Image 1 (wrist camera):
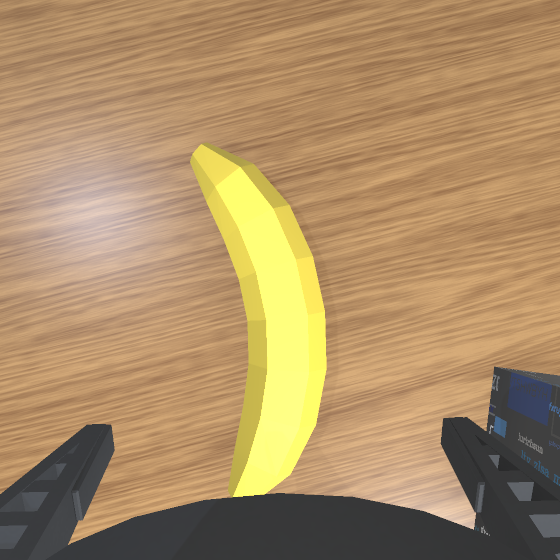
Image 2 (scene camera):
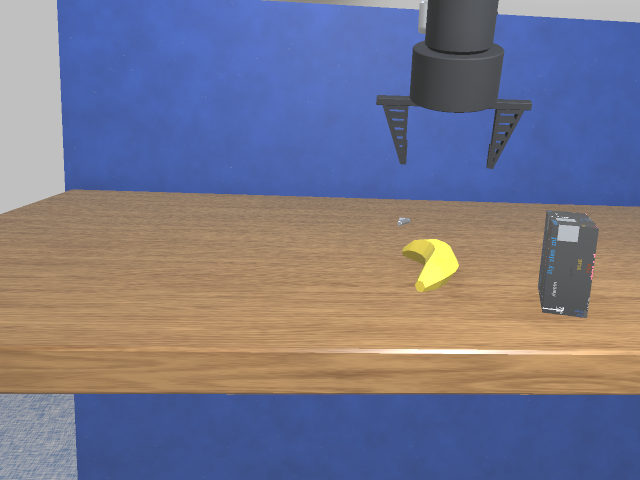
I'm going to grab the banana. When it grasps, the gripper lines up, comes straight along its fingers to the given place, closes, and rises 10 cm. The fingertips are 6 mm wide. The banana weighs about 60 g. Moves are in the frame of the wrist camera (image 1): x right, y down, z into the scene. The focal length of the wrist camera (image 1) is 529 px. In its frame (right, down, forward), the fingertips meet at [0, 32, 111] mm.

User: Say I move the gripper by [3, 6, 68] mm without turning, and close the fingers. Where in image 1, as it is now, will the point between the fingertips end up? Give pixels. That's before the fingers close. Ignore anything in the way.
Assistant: [286, 393]

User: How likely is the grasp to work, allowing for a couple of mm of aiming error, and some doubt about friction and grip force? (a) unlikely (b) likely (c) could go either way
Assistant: a

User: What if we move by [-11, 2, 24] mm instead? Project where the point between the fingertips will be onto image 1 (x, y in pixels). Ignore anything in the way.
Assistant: [237, 413]

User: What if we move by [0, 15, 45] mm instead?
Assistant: [278, 439]

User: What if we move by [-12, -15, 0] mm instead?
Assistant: [223, 361]

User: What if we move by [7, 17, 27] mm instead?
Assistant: [305, 468]
